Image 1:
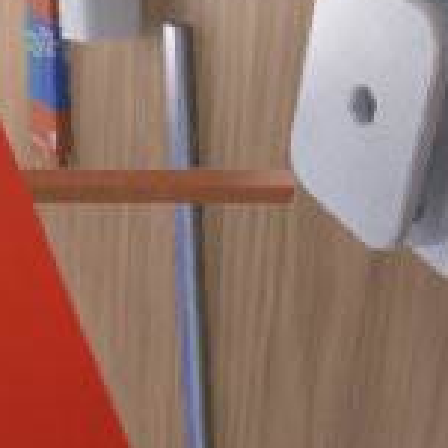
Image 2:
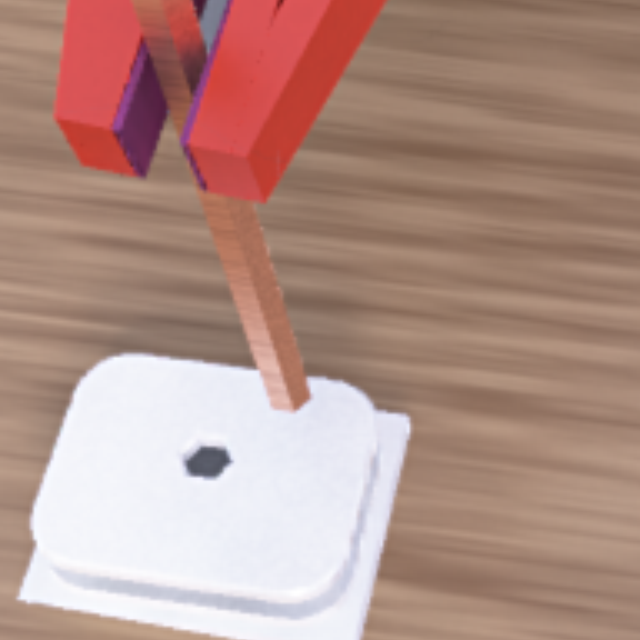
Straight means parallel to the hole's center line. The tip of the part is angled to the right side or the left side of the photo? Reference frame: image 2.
It is angled to the right side.
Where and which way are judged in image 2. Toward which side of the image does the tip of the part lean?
Right
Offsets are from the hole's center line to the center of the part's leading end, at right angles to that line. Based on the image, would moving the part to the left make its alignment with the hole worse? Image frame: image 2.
No
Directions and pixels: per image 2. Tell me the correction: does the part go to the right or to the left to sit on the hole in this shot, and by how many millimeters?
To the left, 9.3 millimeters
